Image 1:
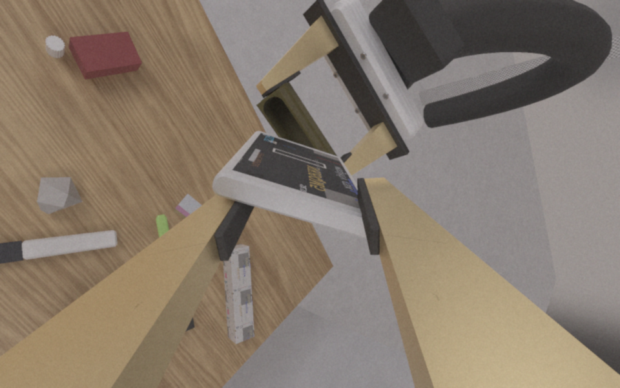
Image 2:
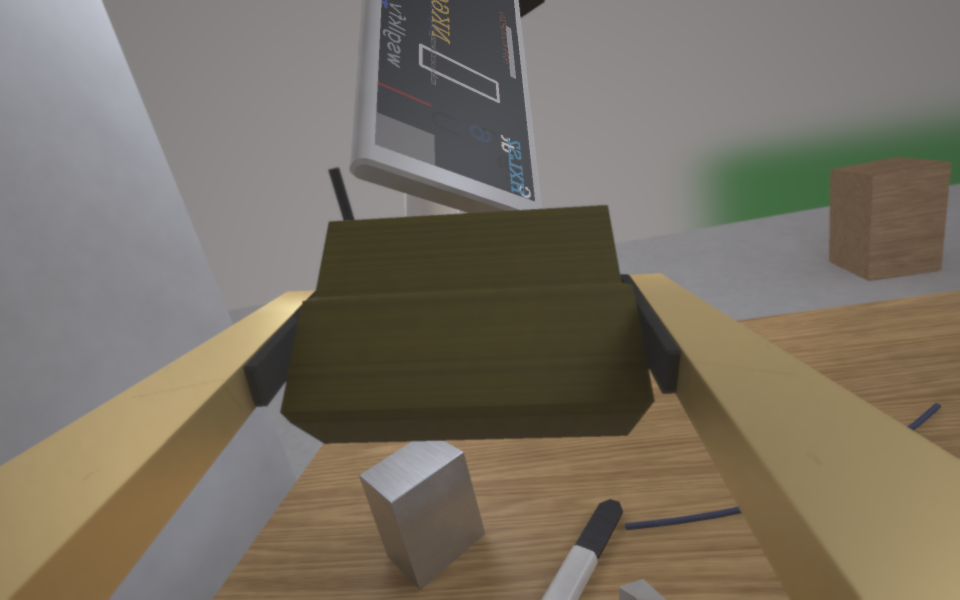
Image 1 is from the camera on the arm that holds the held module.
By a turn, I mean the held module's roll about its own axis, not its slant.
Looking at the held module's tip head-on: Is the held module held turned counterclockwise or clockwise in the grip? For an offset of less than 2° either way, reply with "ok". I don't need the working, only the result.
Counterclockwise

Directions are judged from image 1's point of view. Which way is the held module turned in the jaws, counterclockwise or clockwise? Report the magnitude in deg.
Clockwise, 23°

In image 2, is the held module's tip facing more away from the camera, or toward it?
Toward

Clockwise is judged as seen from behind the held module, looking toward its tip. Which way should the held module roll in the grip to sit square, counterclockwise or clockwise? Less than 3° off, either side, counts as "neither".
Counterclockwise
